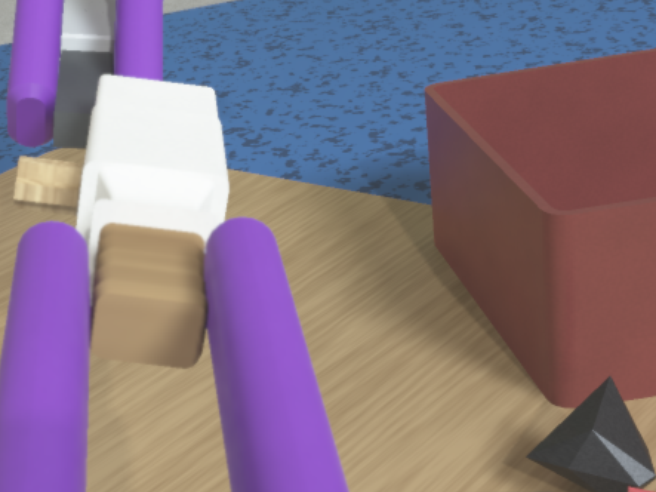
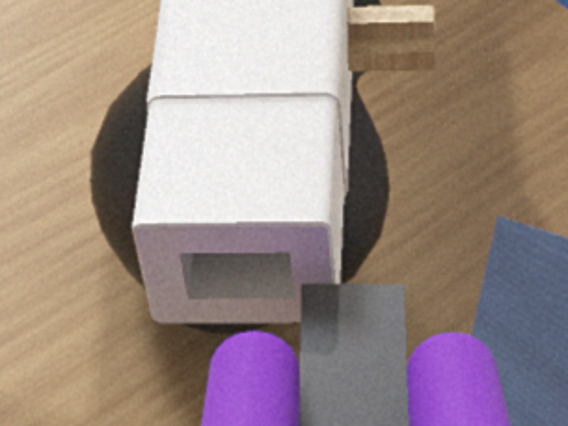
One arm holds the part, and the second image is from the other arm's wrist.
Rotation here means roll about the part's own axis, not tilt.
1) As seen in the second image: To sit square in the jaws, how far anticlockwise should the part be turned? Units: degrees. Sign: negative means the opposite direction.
-8
